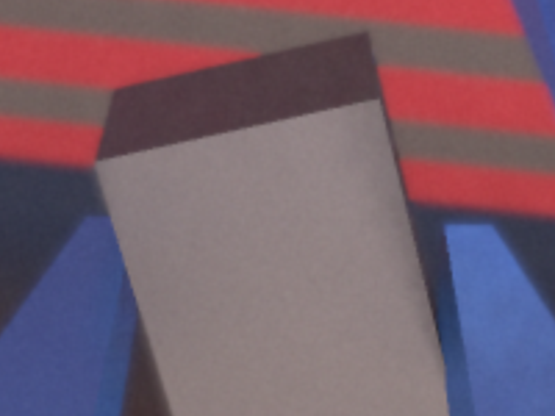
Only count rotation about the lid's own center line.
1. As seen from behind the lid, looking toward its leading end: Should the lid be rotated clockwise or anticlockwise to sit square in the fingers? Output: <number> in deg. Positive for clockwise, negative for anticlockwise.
15
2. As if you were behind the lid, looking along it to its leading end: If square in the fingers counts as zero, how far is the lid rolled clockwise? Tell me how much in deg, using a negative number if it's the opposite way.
-15
